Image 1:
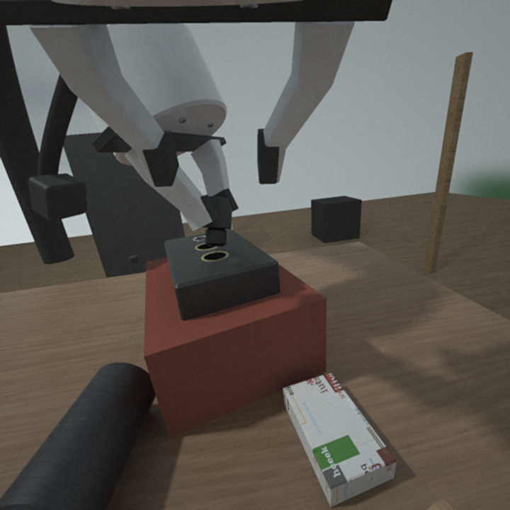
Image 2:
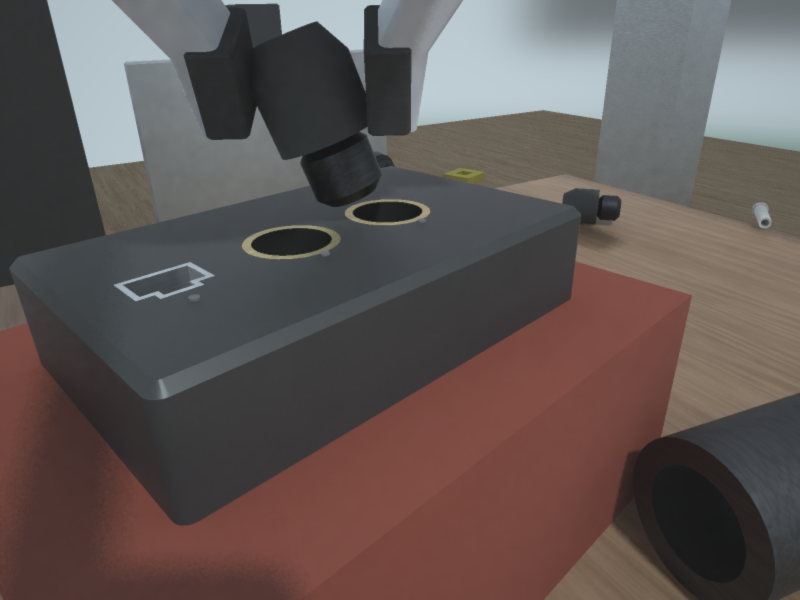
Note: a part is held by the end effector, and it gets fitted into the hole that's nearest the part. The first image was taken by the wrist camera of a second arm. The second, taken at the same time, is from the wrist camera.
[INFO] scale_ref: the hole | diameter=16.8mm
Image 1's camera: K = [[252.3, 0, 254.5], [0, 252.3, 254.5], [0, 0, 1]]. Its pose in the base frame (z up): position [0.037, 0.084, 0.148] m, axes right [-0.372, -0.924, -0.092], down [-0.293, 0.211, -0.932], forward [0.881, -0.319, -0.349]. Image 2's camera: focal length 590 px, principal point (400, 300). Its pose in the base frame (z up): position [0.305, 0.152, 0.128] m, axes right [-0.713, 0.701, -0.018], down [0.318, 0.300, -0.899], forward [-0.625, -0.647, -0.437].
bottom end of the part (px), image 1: (215, 246)
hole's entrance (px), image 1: (215, 256)
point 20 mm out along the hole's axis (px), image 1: (210, 229)
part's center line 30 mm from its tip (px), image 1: (217, 206)
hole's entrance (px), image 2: (387, 211)
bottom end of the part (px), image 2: (353, 196)
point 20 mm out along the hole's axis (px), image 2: (385, 125)
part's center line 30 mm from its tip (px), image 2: (297, 66)
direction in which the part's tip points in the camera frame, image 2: [0.36, 0.84, 0.40]
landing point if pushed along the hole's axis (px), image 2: (354, 216)
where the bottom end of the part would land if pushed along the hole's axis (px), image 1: (216, 252)
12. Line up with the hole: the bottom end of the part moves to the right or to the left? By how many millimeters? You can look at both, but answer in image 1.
left, 1.6 mm
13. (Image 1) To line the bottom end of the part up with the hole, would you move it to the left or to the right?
left
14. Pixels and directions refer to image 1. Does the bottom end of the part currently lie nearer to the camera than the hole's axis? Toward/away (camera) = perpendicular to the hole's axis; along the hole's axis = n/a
no
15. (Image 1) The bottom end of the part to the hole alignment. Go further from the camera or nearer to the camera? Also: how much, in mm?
nearer, 8.2 mm
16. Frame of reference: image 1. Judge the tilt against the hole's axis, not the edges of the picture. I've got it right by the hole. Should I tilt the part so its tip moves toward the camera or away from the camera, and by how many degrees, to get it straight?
Tip away from the camera, 17°
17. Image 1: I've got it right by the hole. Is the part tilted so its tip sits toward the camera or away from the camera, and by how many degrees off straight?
Tip toward the camera, 17°
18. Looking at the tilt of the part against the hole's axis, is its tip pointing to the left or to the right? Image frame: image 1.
left
